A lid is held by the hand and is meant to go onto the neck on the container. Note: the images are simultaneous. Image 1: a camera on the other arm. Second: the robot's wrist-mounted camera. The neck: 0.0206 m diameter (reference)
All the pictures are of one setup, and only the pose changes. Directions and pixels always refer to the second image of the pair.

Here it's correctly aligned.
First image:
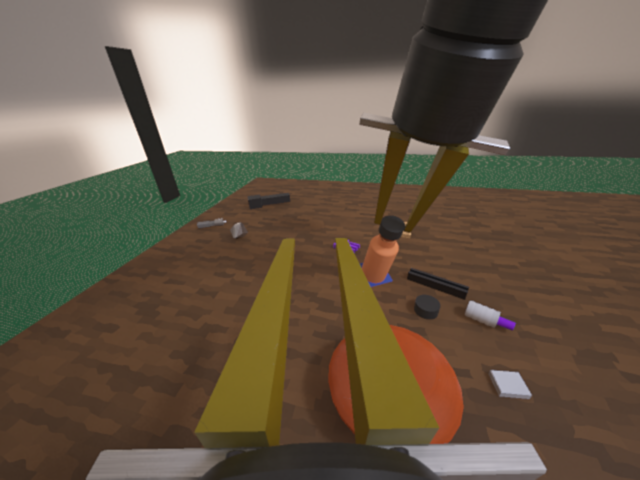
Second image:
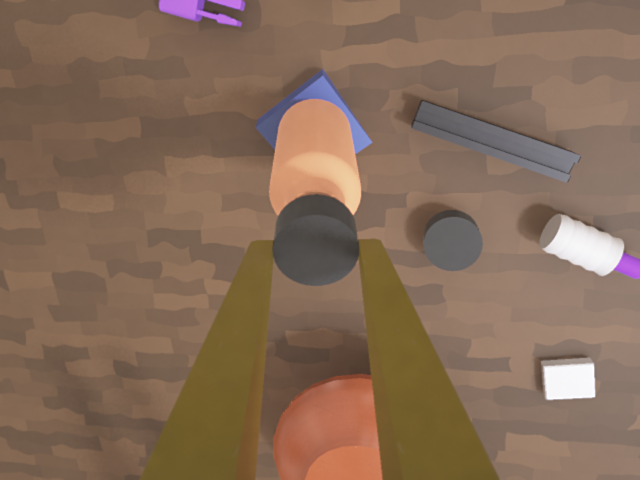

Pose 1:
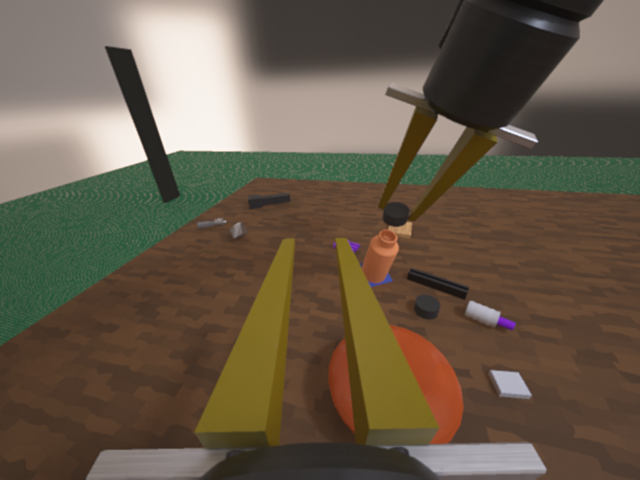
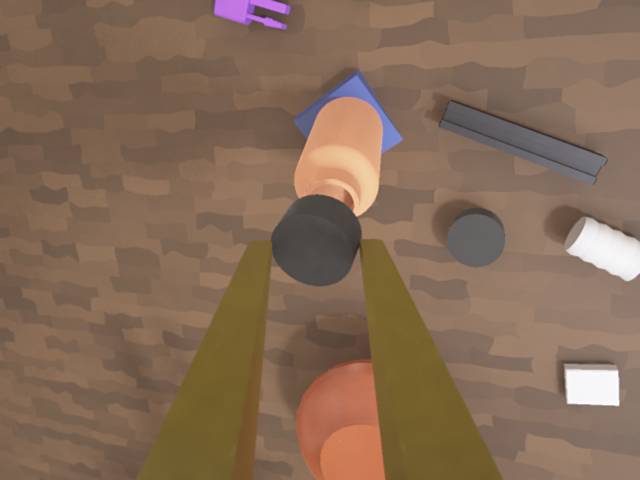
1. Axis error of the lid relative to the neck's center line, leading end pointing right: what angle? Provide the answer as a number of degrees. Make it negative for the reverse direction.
8
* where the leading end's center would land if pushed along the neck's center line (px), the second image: (330, 195)

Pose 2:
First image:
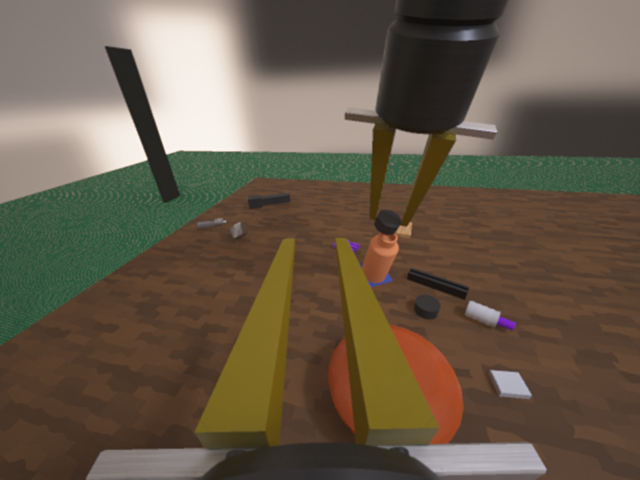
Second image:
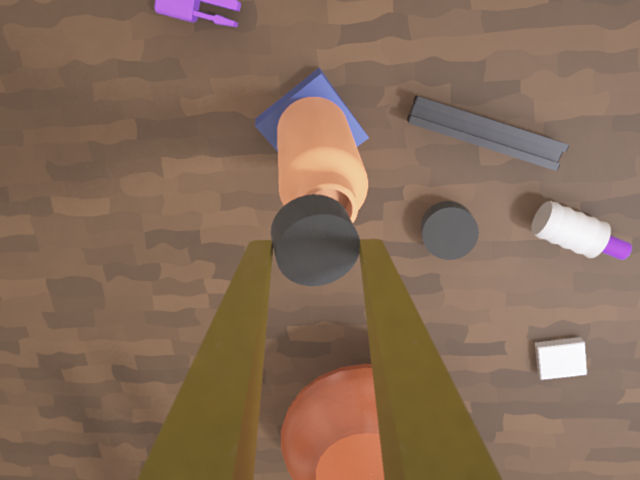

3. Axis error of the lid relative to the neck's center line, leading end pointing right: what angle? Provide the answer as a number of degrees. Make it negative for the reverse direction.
-7
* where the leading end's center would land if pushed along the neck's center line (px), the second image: (308, 210)

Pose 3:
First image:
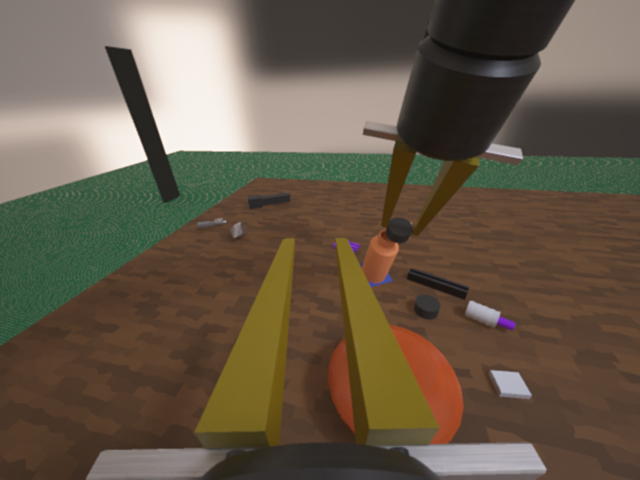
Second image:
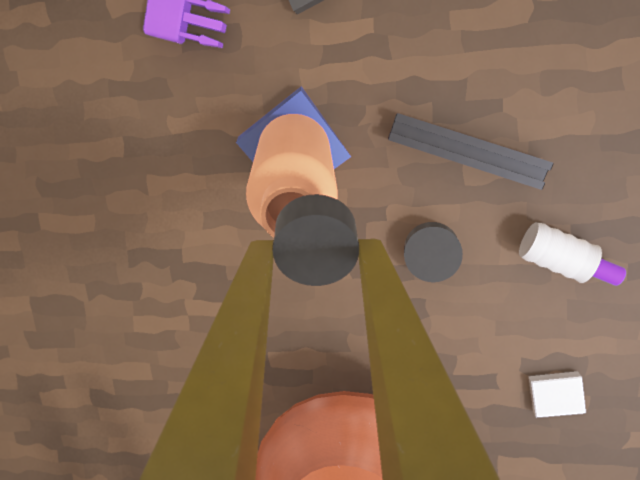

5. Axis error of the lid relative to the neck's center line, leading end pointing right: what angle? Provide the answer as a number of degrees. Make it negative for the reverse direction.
1
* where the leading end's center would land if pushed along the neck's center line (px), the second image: (315, 218)
